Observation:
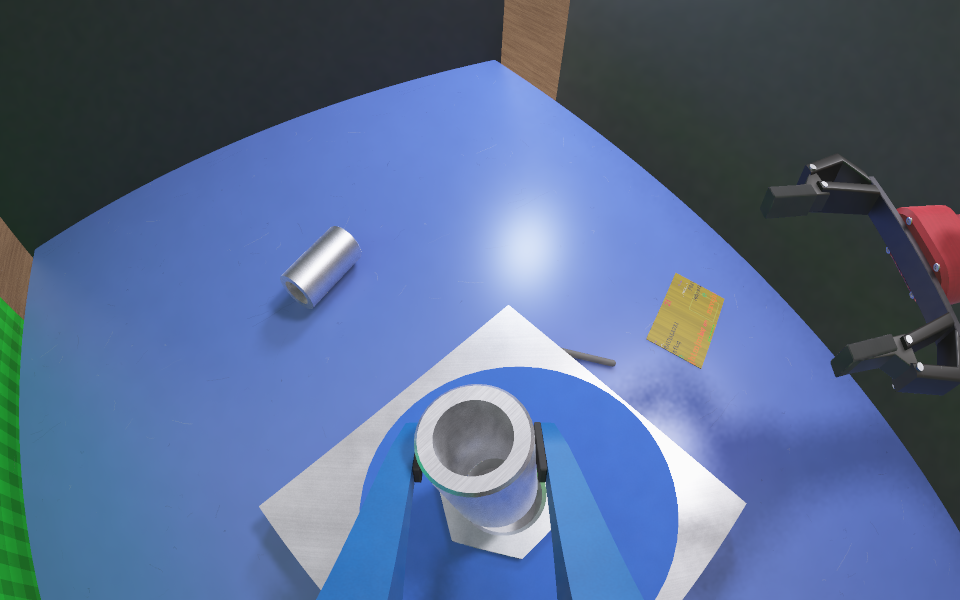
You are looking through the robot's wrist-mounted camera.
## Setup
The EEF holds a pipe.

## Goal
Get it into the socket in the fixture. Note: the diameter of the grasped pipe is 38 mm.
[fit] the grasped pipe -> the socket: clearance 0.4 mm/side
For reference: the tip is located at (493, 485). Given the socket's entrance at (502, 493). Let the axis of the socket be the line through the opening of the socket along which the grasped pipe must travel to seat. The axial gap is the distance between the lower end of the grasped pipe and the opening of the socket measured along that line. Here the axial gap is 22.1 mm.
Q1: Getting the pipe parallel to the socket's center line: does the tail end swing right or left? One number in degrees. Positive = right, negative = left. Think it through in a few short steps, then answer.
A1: Tip at (493, 485)
50 mm back along its center line: (479, 451)
If it were straight, that would be at (502, 454)
The difference has a component of 23.1 px left
At about 2.98 px/mm, that's 23.1 / 2.98 = 7.8 mm
Its tail end leans asin(7.8 / 50) = 9° that way, so its tip points right
Answer: 9
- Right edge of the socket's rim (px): (542, 492)
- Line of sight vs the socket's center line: 12°
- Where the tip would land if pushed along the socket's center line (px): (491, 495)
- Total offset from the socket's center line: 5.7 mm
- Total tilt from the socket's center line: 9°
